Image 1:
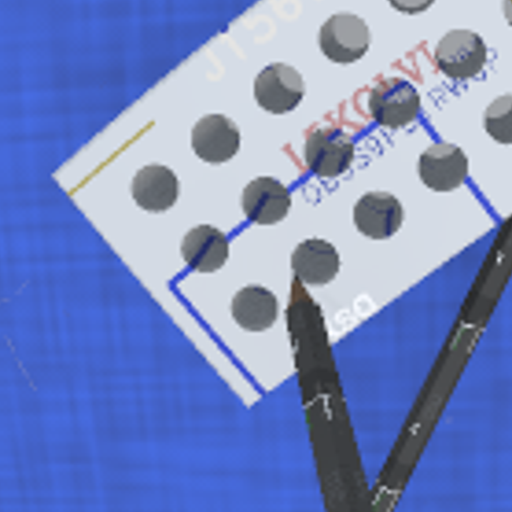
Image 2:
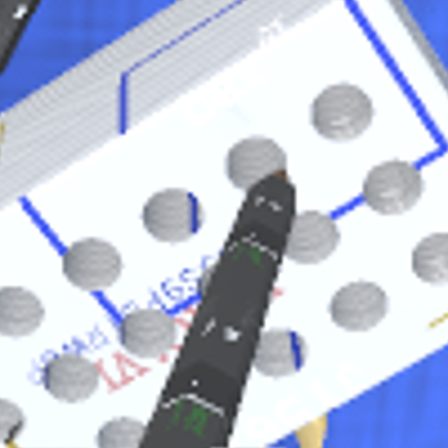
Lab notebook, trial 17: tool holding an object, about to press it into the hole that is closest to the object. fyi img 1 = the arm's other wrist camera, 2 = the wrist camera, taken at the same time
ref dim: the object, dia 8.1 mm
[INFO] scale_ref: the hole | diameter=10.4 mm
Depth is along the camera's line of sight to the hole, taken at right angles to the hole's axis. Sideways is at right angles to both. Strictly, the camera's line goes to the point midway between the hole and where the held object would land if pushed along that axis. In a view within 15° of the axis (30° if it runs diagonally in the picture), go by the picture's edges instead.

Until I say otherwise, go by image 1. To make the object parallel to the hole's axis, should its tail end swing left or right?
Left
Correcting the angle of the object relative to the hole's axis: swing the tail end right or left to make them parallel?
Left
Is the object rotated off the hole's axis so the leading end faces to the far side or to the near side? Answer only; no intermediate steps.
Near side
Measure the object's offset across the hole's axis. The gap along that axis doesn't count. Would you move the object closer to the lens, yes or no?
Yes
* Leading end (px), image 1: (294, 276)
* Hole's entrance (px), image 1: (315, 262)
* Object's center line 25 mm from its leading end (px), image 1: (308, 335)
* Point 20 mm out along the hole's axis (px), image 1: (306, 289)
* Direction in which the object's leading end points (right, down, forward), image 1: [-0.26, -0.53, 0.81]
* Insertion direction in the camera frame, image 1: [-0.08, -0.38, 0.92]
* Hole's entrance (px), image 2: (256, 165)
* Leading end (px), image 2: (283, 170)
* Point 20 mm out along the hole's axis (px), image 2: (265, 221)
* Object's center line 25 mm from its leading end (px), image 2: (268, 212)
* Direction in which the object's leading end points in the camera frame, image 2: [0.10, -0.19, 0.98]
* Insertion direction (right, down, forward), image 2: [-0.08, -0.38, 0.92]
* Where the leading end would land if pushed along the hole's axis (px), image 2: (280, 157)
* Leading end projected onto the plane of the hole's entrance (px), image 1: (297, 269)
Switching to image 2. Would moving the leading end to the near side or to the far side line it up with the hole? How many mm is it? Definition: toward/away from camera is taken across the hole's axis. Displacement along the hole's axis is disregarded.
0.6 mm to the far side
